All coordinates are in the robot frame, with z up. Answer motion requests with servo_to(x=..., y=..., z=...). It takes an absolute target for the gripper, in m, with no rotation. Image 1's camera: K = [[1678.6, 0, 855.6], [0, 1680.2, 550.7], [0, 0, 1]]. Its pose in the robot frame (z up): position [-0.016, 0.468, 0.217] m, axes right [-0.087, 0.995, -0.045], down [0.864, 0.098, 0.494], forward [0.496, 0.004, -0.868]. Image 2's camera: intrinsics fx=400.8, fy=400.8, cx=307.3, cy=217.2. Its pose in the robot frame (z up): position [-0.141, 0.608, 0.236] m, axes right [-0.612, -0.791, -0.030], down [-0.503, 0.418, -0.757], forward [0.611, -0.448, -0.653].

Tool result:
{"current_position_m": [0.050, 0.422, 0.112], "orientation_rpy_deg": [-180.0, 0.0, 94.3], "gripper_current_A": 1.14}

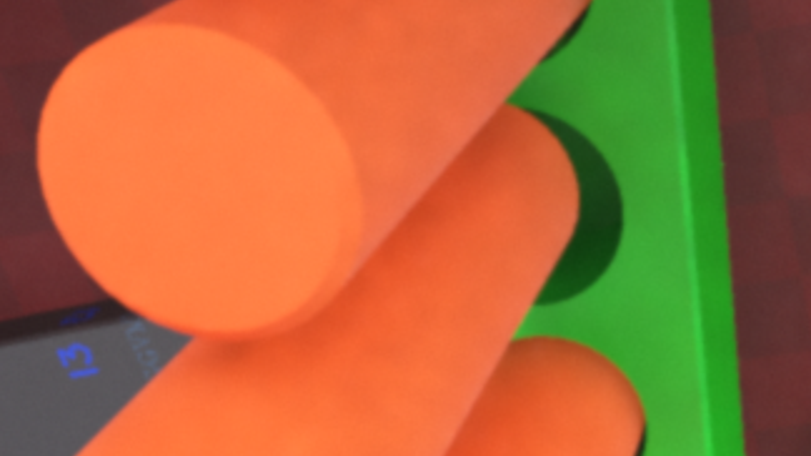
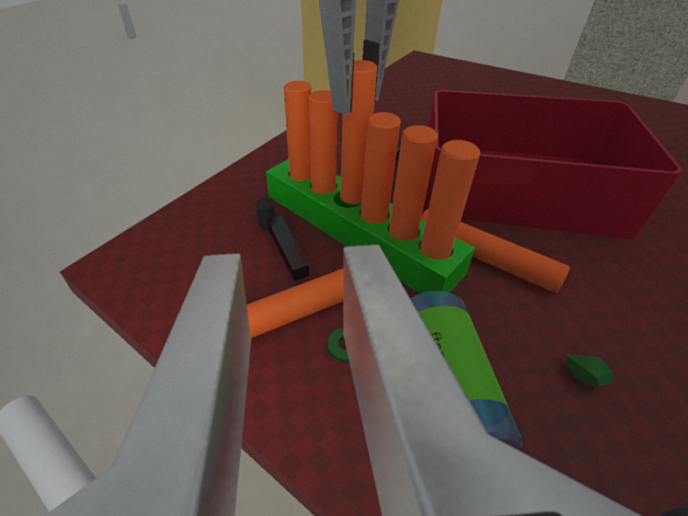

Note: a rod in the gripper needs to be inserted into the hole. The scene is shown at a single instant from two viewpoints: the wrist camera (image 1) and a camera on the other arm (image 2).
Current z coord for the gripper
0.112 m

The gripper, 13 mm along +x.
servo_to(x=0.063, y=0.422, z=0.112)

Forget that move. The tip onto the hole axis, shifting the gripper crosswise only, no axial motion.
servo_to(x=0.053, y=0.426, z=0.112)
